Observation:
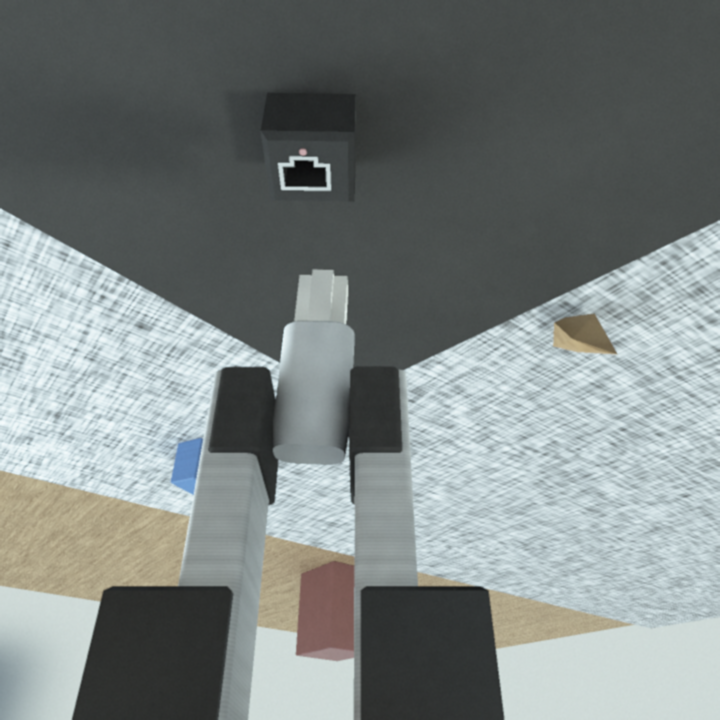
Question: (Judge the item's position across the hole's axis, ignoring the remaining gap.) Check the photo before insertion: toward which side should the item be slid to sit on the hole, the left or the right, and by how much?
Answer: The left, 7.3 mm

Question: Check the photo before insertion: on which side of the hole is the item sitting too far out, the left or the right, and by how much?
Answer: The right, 7.3 mm

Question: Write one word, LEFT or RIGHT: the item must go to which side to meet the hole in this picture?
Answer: LEFT

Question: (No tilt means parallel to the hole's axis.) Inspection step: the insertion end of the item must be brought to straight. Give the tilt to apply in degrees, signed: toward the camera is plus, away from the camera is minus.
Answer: -4°

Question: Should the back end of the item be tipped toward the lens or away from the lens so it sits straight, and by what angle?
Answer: Toward the lens, 4°

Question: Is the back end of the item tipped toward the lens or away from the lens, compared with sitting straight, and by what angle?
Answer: Away from the lens, 4°
